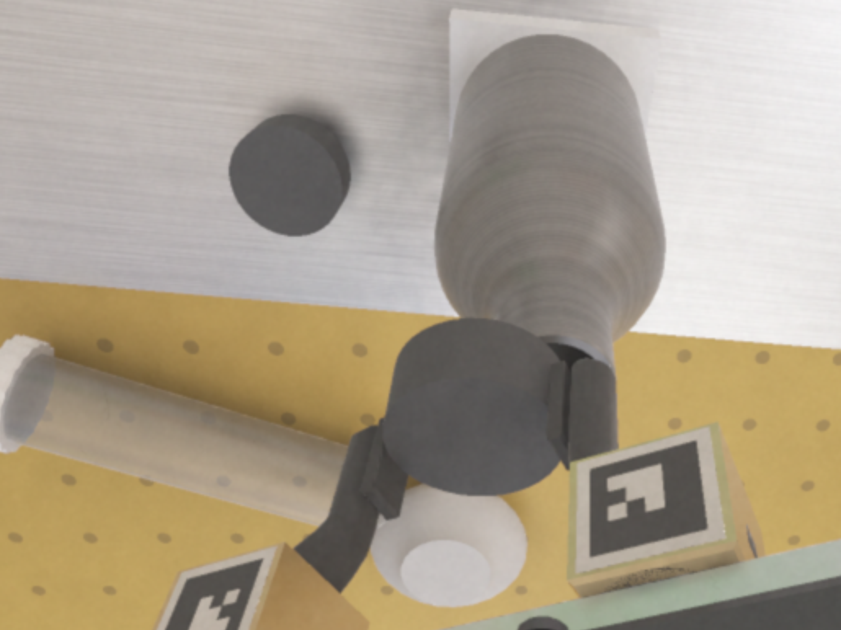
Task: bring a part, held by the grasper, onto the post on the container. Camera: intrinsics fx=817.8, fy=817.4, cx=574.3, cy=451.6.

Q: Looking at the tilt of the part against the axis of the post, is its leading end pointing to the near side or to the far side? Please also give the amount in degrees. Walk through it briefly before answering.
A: If it were straight, the part would be seen about 40° from end-on
It's seen about 46° from end-on
Its tail end leans 46 - 40 = 6° to the far side, so its leading end points to the near side
Final answer: near side, 6°
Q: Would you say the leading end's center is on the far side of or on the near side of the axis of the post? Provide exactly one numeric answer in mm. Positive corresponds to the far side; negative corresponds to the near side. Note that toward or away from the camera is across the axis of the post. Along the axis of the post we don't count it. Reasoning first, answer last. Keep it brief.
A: Leading end at x=480, y=381, post at x=552, y=384
Gap along the axis ≈ 3.9 mm
Pushed straight on, it lands at x=481, y=365
Its miss has a component of 16.7 px to the near side
Scale that way ≈ 4.9 px/mm
Offset = 16.7 / 4.9 = 3.4 mm
Final answer: -3.4
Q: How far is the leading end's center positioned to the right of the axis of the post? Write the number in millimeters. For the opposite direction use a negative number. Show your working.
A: Leading end at x=480, y=381, post at x=552, y=384
Gap along the axis ≈ 3.9 mm
Pushed straight on, it lands at x=481, y=365
Its miss has a component of 71.6 px left
Scale that way ≈ 6.34 px/mm
Offset = 71.6 / 6.34 = 11.3 mm
Final answer: -11.3
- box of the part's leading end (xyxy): [394, 316, 565, 437]
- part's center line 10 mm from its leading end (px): x=475, y=430
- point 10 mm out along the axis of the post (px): x=553, y=427
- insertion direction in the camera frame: [-0.03, -0.70, 0.71]
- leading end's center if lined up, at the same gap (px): x=553, y=401
